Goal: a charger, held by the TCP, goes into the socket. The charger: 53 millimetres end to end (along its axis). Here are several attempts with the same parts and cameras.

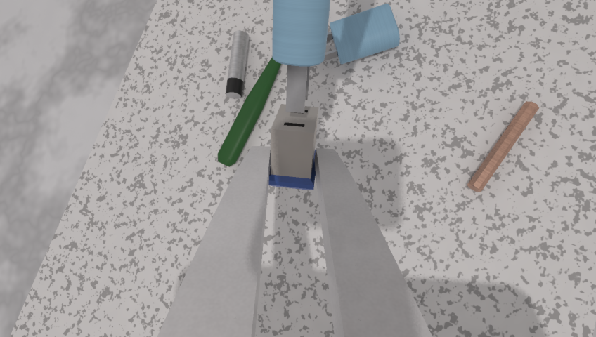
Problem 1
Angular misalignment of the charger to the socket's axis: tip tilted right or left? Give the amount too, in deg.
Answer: 0°
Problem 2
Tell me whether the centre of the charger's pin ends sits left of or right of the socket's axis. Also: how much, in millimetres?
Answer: Right, 0.1 mm
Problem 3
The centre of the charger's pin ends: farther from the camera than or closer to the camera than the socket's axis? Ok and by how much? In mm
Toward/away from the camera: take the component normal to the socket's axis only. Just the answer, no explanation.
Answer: 0.0 mm
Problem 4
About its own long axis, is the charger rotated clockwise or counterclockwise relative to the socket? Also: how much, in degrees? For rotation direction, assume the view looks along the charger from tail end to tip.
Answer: 0°
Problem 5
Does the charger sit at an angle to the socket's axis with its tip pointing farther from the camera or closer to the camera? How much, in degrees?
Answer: 0°
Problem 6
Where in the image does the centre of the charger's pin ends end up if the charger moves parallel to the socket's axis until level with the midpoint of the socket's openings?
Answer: (296, 117)
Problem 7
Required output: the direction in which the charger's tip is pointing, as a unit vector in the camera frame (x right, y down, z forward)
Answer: [-0.05, 0.84, 0.53]

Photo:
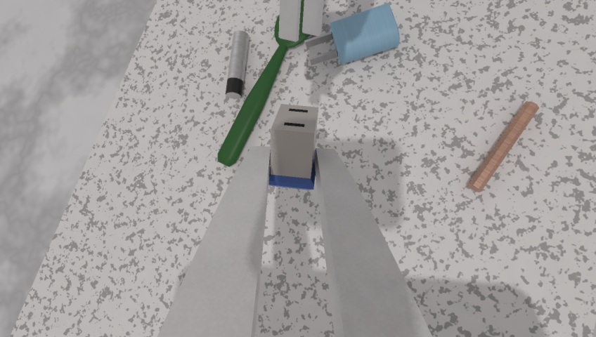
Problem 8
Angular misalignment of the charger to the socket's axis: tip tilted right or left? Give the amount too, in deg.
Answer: Left, 1°
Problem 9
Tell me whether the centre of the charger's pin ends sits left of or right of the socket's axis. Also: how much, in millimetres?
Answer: Left, 0.1 mm
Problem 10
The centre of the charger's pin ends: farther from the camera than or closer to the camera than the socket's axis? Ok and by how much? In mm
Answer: Closer, 2.6 mm
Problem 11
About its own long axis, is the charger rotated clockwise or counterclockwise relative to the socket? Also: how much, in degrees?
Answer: Clockwise, 28°
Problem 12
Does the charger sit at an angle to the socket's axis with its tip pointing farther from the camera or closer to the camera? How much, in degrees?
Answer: Closer, 1°
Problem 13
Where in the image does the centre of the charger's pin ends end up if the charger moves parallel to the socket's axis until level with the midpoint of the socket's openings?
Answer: (296, 120)
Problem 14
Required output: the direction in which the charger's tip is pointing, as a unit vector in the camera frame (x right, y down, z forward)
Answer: [-0.06, 0.85, 0.53]

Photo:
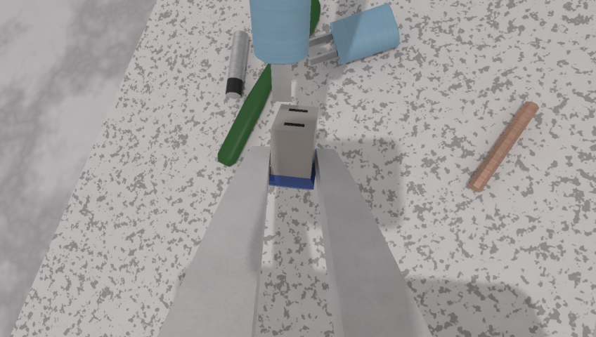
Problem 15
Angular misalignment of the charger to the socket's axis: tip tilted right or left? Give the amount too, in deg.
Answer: Right, 2°
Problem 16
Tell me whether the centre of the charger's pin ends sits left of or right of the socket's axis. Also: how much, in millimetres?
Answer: Left, 5.3 mm
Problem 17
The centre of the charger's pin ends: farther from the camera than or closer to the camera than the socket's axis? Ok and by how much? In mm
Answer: Farther, 0.3 mm
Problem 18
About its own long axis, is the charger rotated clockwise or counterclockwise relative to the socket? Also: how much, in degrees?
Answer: Counterclockwise, 7°
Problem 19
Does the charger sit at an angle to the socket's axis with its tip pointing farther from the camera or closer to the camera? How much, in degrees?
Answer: Farther, 16°
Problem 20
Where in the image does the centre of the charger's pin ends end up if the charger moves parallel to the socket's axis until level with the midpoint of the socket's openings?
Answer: (281, 116)
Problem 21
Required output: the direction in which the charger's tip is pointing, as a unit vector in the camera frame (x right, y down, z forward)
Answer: [-0.02, 0.66, 0.75]

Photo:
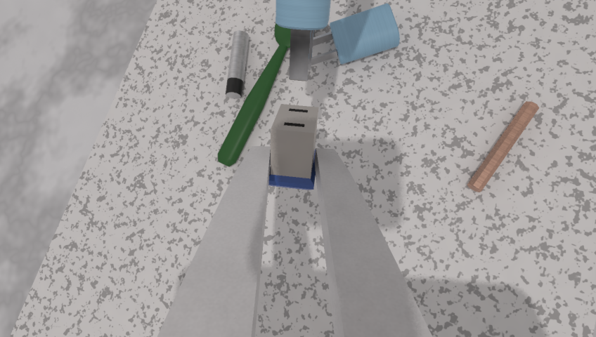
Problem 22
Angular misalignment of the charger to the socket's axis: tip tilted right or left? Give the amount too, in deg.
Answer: 0°
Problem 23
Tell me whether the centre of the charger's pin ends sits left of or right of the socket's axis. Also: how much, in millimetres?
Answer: Right, 0.6 mm
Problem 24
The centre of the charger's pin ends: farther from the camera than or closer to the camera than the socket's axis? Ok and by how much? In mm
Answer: Farther, 6.3 mm
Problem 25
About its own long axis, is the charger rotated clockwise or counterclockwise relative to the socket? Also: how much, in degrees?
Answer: Clockwise, 1°
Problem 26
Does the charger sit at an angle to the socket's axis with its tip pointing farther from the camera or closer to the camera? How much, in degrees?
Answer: 0°
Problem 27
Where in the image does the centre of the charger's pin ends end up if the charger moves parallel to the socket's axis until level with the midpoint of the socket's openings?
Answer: (298, 110)
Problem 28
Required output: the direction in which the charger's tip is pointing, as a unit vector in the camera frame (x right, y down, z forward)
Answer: [-0.05, 0.84, 0.54]

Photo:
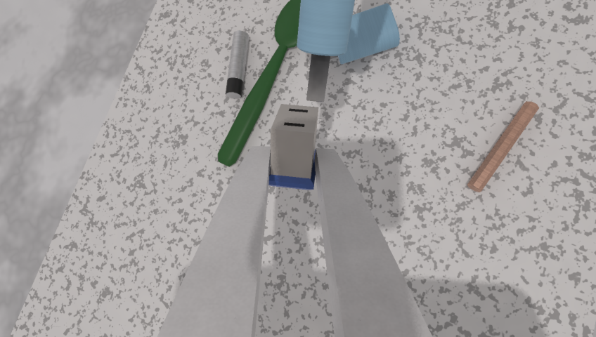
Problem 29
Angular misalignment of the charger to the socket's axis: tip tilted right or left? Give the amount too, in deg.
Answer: Left, 2°
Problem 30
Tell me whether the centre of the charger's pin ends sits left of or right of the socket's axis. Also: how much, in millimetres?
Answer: Right, 6.4 mm
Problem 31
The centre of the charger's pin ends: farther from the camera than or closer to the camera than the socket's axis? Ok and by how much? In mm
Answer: Farther, 6.9 mm
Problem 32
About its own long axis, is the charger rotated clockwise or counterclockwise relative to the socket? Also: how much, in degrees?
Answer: Counterclockwise, 3°
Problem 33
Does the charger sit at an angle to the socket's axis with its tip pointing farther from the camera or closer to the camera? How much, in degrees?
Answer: 0°
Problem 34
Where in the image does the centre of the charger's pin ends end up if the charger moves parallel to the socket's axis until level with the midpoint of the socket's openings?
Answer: (314, 110)
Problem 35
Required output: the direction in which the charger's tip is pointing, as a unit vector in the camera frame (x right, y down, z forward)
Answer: [-0.09, 0.84, 0.53]

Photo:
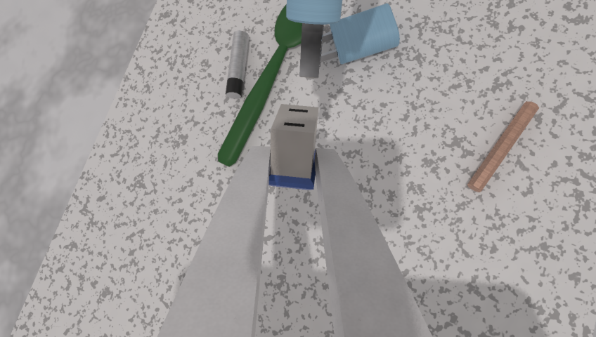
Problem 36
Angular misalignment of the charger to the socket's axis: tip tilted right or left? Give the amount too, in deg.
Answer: 0°
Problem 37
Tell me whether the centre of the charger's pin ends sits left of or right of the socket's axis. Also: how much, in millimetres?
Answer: Right, 3.9 mm
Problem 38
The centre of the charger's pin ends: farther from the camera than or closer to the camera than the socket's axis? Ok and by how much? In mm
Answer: Farther, 2.5 mm
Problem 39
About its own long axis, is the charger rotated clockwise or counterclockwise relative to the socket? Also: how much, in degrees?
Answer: Counterclockwise, 1°
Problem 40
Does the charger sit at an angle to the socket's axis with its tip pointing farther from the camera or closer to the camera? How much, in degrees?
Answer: 0°
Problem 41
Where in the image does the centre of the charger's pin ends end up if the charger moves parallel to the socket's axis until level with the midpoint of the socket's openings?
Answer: (307, 115)
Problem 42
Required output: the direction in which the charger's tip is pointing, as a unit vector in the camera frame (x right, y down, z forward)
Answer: [-0.05, 0.84, 0.54]

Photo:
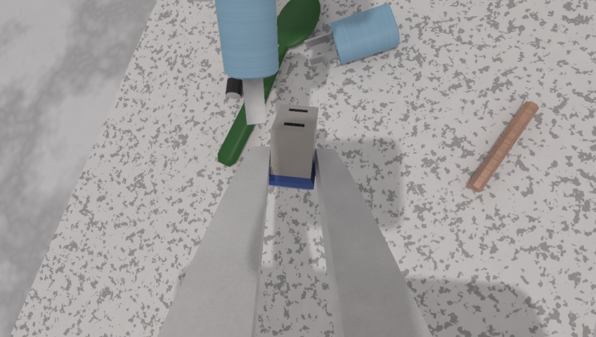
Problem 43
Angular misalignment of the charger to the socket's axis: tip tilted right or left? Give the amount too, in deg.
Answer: Right, 3°
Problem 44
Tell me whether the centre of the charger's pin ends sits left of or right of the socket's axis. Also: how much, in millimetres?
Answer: Left, 14.7 mm
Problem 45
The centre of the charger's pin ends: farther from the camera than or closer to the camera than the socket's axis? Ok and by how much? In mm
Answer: Closer, 4.8 mm
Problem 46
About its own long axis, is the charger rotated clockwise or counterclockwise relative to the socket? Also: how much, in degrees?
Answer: Counterclockwise, 16°
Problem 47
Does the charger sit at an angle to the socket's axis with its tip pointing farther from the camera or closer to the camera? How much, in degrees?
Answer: Farther, 3°
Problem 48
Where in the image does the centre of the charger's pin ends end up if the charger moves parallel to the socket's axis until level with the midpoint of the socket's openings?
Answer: (255, 121)
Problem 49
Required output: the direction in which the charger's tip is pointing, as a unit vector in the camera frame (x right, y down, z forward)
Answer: [0.01, 0.81, 0.58]

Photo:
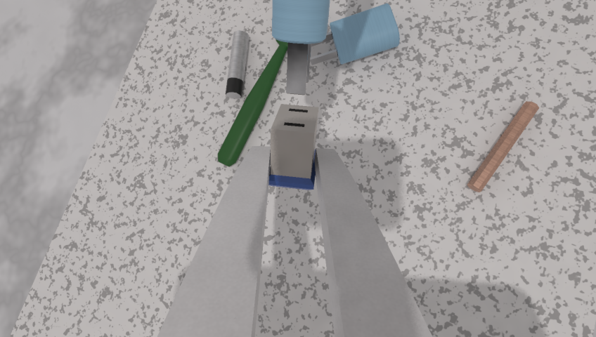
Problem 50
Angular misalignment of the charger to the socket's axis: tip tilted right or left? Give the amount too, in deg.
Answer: 0°
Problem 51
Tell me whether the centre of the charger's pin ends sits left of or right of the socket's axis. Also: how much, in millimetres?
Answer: 0.0 mm
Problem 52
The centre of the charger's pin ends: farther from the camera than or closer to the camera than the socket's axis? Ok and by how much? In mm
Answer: 0.0 mm
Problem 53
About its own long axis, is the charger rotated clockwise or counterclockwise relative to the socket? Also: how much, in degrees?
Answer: 0°
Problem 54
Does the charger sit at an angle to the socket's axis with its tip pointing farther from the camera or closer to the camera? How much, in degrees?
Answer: 0°
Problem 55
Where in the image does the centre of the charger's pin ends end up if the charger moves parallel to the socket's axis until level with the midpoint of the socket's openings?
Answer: (296, 117)
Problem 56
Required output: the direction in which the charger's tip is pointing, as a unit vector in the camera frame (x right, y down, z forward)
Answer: [-0.05, 0.84, 0.54]
